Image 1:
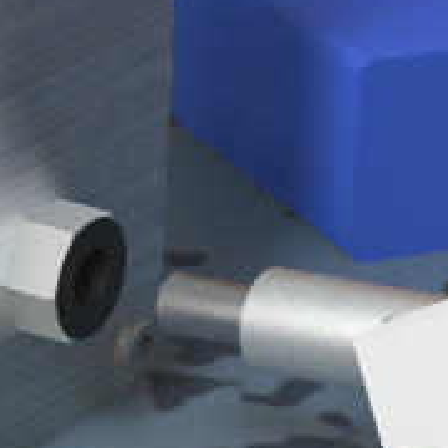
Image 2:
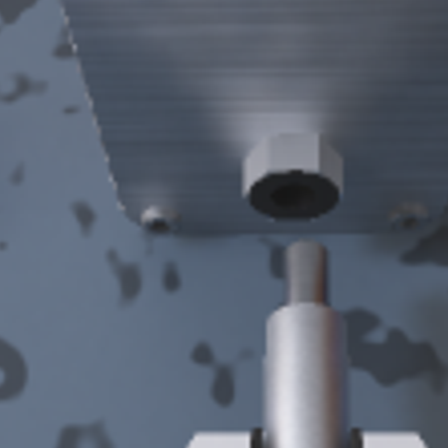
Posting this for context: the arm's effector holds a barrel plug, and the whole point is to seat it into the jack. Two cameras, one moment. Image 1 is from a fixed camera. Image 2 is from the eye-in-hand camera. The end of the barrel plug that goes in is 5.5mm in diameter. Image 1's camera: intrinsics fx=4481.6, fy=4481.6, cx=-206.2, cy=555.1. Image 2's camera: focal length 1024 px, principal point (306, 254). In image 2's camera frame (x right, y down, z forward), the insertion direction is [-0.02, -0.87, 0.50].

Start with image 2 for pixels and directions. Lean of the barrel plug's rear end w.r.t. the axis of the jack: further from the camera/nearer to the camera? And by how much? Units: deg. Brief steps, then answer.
Tip at (306, 249)
20 mm back along its center line: (306, 394)
If it were straight, that would be at (309, 401)
The difference has a component of 6.7 px nearer to the camera
At about 3.34 px/mm, that's 6.7 / 3.34 = 2.0 mm
Its rear end leans asin(2.0 / 20) = 6° that way, so its tip points further from the camera
=> Nearer, 6 degrees

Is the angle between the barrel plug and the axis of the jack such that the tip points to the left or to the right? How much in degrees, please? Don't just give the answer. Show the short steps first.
Tip at (306, 249)
20 mm back along its center line: (306, 394)
If it were straight, that would be at (309, 401)
The difference has a component of 3.1 px to the left
At about 8.89 px/mm, that's 3.1 / 8.89 = 0.3 mm
Its rear end leans asin(0.3 / 20) = 1° that way, so its tip points to the right
=> Right, 1 degree

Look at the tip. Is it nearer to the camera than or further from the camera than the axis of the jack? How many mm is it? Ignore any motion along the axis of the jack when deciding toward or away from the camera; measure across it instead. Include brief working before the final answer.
Image 2: tip at (306, 249), jack at (293, 196)
Image 1: tip at (166, 301), jack at (91, 278)
Let g be the gap along the axis, d the offset away from image 2's camera, and s the offset to the right in image 2
s ≈ 1.5 mm
In image 2 it looks 6.5 mm out along the axis: 0.84 g + 0.55 d = 6.5
In image 1 it looks 0.1 mm across the axis (down is positive): 0.89 d - 0.45 s = 0.1
Solving: g = 7.2 mm, d = 0.9 mm
=> Further, 0.9 mm
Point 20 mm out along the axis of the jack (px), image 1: (279, 331)
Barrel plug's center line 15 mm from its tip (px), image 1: (307, 326)
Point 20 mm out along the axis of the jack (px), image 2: (295, 341)
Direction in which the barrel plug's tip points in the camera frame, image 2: [0.00, -0.81, 0.58]
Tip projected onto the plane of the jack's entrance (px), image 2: (305, 200)
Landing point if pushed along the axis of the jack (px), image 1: (100, 282)
